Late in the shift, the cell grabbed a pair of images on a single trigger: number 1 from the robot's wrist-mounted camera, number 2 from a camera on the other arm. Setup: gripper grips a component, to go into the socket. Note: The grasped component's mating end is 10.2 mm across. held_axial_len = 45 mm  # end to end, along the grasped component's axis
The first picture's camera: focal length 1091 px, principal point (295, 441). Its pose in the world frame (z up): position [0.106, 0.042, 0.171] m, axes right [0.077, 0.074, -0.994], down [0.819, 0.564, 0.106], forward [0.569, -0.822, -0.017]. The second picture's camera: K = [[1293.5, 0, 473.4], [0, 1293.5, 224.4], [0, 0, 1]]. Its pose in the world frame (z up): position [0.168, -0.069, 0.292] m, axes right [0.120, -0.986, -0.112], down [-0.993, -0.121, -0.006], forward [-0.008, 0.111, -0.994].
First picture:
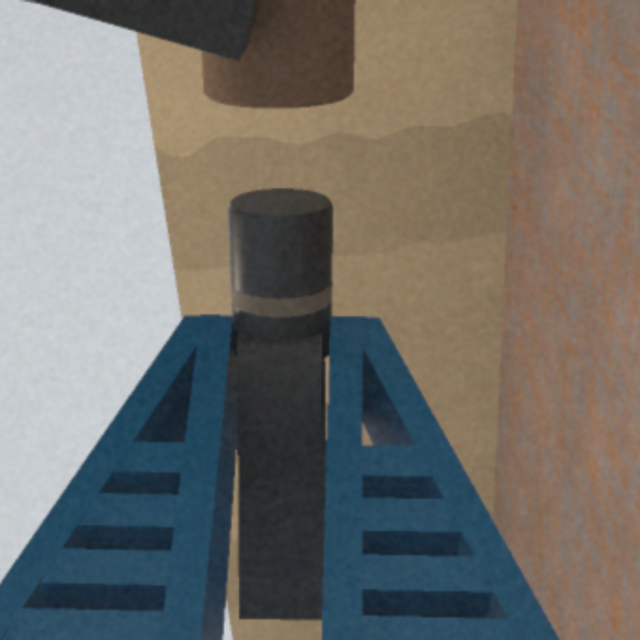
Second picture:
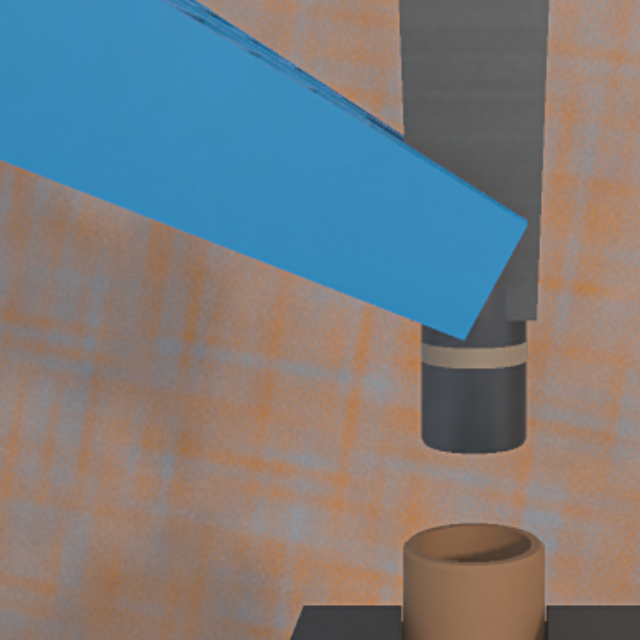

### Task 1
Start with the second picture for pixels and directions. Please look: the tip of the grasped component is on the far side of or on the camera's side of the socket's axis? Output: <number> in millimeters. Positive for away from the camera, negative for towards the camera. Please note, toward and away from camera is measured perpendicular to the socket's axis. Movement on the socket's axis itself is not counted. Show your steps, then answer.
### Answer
The second picture: tip at (473, 441), socket at (473, 543)
The first picture: tip at (280, 201), socket at (278, 94)
Let g be the gap along the axis, d the offset away from the second picture's camera, and s the offset to the right in the second picture
s ≈ 0.0 mm
In the second picture it looks 9.5 mm out along the axis: 0.95 g + 0.31 d = 9.5
In the first picture it looks 0.0 mm across the axis (right is positive): 1.0 d + 0.06 s = 0.0
Solving: g = 10.0 mm, d = 0.0 mm
Final answer: 0.0
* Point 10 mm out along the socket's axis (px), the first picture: (280, 201)
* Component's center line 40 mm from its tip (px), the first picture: (285, 548)
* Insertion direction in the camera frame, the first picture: [-0.01, -0.88, -0.47]
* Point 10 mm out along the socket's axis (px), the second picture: (473, 441)
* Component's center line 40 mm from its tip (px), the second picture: (473, 23)
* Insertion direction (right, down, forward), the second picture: [0.00, 1.00, 0.07]
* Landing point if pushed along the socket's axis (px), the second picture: (473, 543)
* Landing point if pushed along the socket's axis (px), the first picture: (278, 94)
